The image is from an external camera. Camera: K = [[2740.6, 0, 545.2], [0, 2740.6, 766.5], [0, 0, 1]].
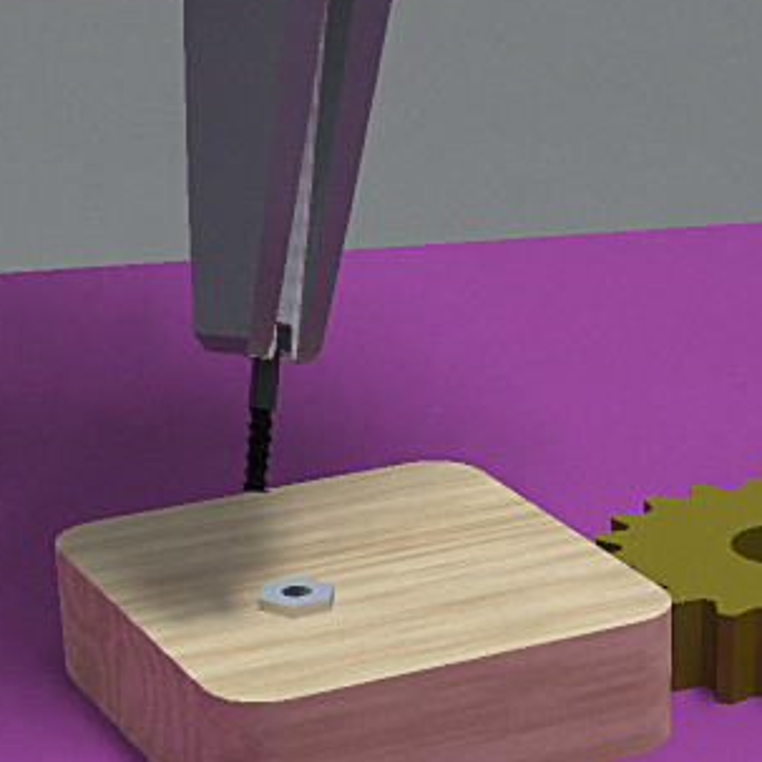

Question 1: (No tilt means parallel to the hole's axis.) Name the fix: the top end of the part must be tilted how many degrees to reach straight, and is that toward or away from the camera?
19 degrees toward the camera

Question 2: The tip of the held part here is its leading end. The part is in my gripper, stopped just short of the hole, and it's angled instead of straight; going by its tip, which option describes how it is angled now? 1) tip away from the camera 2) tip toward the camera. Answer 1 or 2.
2

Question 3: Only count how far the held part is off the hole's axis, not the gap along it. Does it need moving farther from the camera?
Yes.

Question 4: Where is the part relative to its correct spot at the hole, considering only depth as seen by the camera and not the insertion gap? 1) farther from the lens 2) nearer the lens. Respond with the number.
2

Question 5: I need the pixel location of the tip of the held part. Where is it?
(254, 492)

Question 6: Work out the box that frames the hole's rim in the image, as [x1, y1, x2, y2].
[281, 585, 311, 597]

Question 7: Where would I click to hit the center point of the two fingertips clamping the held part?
(258, 357)

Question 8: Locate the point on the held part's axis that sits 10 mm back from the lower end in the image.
(263, 394)

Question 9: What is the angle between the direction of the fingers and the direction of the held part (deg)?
0°

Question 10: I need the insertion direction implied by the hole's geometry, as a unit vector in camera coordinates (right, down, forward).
[0.01, 0.90, 0.44]

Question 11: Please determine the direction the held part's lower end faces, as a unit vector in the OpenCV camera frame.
[-0.10, 0.99, 0.12]

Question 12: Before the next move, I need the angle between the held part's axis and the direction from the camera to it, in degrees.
88°

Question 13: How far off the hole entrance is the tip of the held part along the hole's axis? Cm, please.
1.3 cm

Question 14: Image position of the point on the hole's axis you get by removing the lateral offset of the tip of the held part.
(290, 477)

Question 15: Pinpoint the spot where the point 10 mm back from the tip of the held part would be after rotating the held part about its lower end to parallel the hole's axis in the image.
(249, 399)

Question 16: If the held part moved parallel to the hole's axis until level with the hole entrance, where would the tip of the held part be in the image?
(261, 607)
